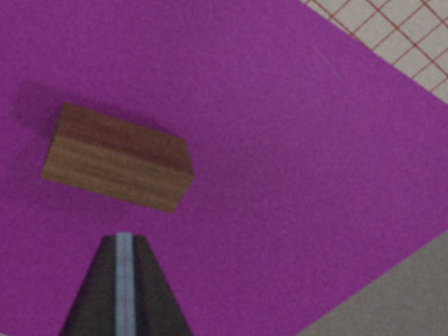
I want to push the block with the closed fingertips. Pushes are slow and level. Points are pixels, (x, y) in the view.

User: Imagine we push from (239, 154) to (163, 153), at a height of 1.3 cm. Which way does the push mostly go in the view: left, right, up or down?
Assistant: left

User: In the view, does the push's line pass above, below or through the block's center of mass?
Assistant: Through it

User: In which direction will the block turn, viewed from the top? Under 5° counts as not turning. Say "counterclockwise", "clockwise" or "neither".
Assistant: neither
